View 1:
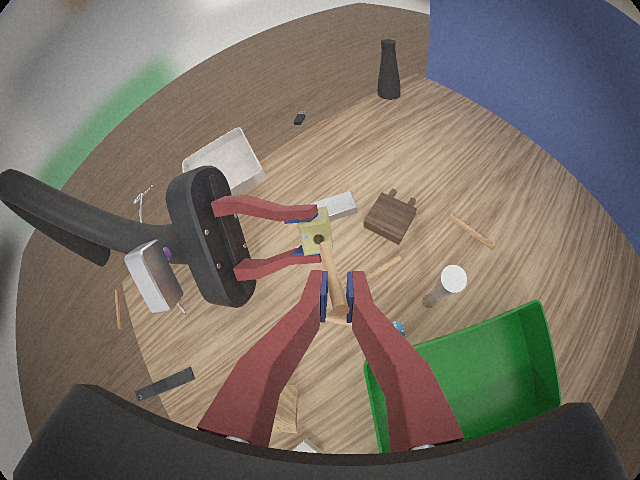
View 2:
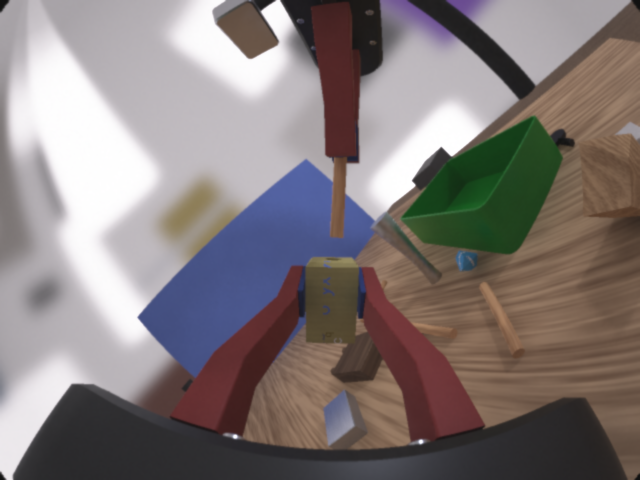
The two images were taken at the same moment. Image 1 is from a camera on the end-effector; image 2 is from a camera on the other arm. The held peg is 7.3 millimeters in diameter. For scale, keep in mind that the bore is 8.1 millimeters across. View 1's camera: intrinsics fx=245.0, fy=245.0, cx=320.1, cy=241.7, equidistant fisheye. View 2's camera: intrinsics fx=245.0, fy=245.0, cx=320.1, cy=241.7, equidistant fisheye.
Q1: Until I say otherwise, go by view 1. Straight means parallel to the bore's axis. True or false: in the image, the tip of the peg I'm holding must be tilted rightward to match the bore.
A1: True
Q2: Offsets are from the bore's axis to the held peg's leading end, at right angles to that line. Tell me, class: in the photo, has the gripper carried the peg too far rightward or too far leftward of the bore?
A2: It has carried it too far rightward.
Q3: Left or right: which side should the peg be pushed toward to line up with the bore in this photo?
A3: left
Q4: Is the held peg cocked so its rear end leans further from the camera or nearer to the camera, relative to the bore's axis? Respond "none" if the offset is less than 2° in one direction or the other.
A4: none
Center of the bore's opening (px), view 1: (318, 239)
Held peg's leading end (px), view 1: (323, 246)
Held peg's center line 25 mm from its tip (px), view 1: (328, 263)
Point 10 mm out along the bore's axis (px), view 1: (318, 244)
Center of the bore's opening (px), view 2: (333, 259)
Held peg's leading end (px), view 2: (336, 237)
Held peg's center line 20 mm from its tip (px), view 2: (338, 200)
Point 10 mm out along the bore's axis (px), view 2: (334, 240)
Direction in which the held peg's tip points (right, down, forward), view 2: [-0.06, 1.00, -0.03]
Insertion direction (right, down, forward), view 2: [-0.01, 1.00, 0.08]
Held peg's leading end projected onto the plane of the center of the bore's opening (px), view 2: (336, 258)
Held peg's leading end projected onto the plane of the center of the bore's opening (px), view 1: (324, 240)
